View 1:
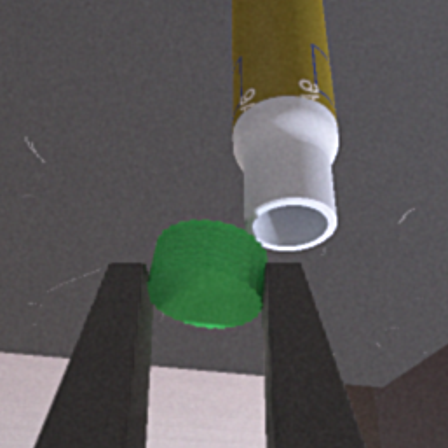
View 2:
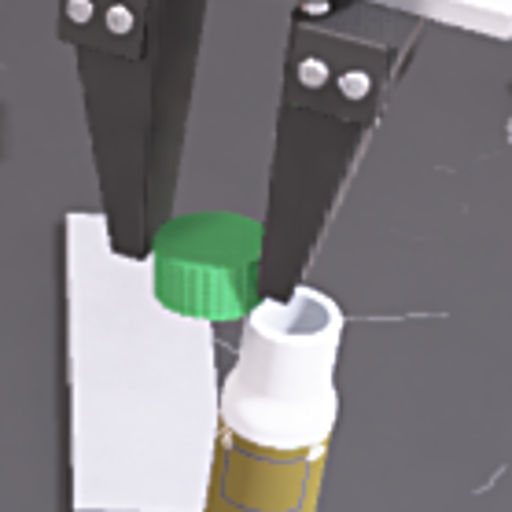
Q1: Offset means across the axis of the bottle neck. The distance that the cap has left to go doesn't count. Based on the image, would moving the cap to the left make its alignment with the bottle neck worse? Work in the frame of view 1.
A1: Yes
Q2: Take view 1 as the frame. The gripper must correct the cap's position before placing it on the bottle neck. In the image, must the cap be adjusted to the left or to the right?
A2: To the right
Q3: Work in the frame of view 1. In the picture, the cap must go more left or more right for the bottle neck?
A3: More right
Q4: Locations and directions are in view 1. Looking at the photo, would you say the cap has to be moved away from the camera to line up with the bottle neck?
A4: No
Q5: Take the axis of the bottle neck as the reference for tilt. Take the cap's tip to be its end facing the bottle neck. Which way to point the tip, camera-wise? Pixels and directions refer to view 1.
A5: Toward the camera.
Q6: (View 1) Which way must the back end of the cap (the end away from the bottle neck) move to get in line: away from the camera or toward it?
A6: Away from the camera
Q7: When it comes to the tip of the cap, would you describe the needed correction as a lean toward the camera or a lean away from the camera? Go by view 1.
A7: Toward
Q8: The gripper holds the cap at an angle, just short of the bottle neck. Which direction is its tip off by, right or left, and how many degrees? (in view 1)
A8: Right, 7 degrees
